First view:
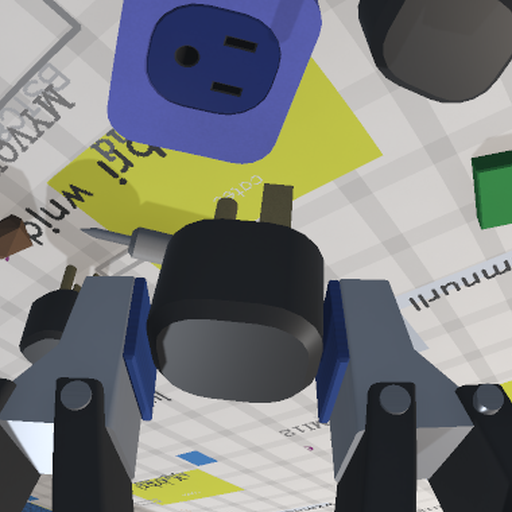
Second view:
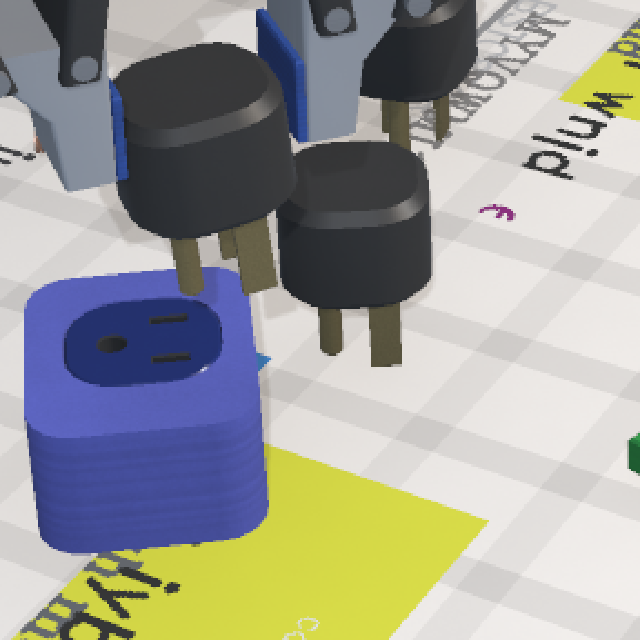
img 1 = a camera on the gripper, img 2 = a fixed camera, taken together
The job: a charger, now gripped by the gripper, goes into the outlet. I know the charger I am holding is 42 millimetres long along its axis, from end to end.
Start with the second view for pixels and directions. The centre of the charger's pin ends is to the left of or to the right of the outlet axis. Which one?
Right

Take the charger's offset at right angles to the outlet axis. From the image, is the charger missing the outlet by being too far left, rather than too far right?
No

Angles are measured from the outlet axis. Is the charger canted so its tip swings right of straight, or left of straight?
Right

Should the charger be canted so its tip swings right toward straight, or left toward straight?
Left

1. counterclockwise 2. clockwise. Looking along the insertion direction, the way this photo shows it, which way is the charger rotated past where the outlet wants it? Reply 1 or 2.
1

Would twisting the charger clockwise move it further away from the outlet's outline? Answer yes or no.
No

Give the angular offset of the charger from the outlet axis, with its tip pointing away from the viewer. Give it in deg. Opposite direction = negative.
0

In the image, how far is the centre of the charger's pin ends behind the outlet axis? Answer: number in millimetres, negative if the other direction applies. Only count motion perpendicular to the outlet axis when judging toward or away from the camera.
-19.3

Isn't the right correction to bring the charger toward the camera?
No
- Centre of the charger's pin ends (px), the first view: [253, 206]
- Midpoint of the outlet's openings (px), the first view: [211, 62]
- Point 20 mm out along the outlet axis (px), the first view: [204, 105]
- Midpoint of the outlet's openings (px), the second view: [142, 340]
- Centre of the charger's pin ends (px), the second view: [223, 280]
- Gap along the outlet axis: 25.3 mm
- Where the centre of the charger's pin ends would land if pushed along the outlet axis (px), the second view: [232, 392]
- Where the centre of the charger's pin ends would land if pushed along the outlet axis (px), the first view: [255, 140]

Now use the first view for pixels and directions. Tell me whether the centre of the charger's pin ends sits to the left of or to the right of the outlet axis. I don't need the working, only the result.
Right

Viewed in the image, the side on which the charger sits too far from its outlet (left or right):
Right
